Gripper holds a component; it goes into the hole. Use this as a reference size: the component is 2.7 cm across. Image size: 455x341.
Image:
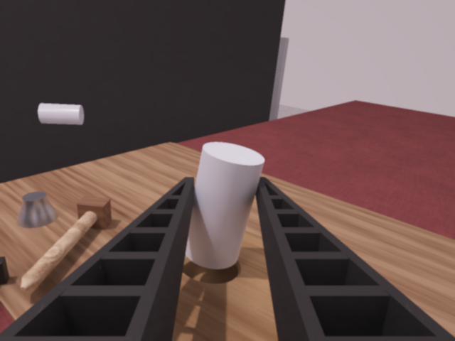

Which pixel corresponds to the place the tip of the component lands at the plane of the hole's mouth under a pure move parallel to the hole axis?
[209, 260]
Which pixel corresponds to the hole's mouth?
[209, 263]
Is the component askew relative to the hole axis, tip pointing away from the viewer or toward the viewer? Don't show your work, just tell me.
away
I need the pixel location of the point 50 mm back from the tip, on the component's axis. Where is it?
[233, 154]
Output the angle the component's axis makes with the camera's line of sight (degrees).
55 deg
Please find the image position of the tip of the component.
[210, 250]
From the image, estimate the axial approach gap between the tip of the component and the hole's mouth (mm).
5.3 mm
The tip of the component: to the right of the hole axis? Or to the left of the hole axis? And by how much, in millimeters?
left, 0.3 mm
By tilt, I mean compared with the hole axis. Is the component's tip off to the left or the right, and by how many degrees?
The left, 3°
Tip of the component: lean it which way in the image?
Right
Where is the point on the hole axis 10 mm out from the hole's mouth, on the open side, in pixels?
[212, 244]
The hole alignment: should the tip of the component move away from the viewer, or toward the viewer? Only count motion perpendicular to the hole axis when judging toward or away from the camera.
toward
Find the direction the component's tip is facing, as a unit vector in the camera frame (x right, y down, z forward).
[-0.21, 0.92, 0.34]
